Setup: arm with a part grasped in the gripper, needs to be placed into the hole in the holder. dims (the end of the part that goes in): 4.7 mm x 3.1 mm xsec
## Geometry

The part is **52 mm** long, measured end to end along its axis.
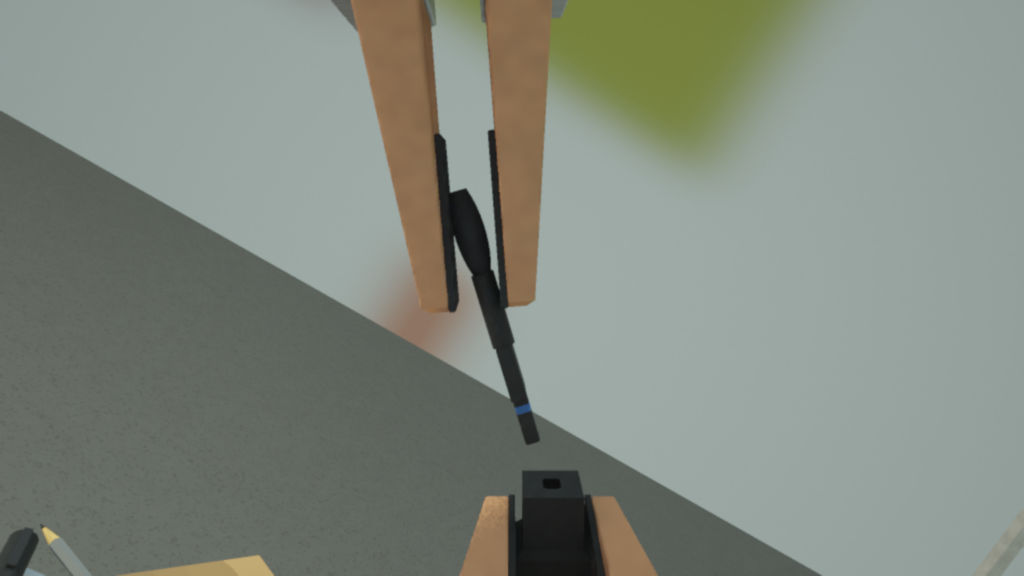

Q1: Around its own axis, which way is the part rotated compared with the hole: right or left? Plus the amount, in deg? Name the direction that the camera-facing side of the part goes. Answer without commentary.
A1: 2 degrees right

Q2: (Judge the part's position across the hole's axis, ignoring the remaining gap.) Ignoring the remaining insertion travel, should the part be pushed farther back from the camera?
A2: Yes.

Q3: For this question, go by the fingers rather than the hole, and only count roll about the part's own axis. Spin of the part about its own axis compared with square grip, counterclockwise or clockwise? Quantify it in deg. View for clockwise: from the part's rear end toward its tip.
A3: 0 degrees

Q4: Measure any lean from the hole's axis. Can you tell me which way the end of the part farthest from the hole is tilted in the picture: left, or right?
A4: Left
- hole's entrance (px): (551,483)
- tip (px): (532,439)
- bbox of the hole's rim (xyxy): [542, 478, 561, 488]
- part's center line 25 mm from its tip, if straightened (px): (533,319)
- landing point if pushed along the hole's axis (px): (532,489)
